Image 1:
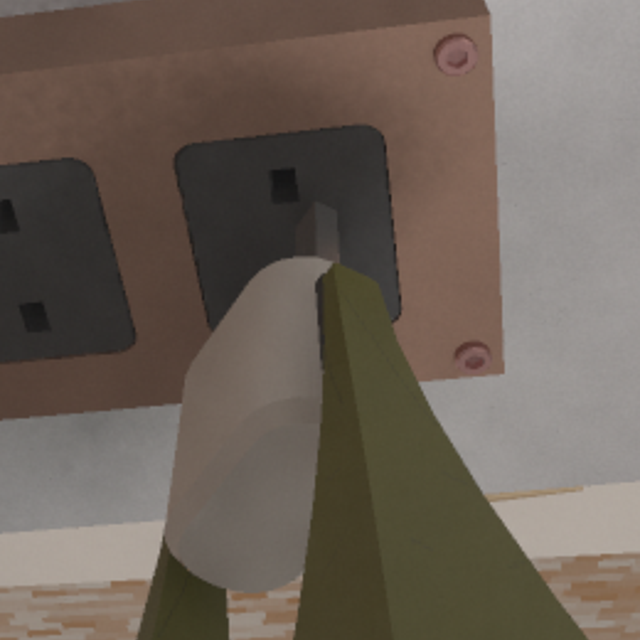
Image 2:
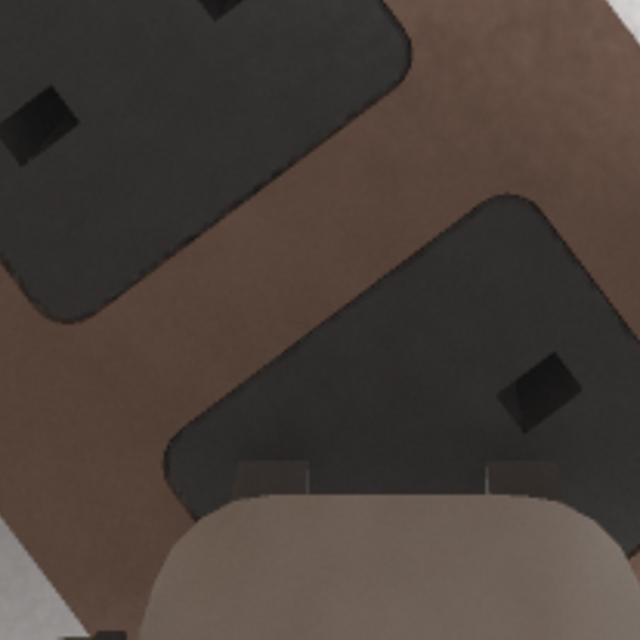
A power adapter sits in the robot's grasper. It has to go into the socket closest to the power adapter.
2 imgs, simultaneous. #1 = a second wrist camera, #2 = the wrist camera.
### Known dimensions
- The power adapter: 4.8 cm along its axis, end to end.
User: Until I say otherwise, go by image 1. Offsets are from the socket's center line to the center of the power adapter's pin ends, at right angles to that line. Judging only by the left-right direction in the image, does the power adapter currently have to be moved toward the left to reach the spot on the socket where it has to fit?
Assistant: No
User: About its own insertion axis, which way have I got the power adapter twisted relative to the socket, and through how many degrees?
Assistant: Clockwise, through 37 degrees.
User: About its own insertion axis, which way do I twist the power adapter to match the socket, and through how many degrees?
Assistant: Counterclockwise, through 37 degrees.
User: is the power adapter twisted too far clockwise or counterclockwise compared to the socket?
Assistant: clockwise
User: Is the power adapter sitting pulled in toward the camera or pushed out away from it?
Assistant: Pushed out away from the camera, 3.7 mm.
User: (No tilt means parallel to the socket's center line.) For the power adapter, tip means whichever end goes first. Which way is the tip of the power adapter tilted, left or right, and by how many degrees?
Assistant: Right, 2 degrees
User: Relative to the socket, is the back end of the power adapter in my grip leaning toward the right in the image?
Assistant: No
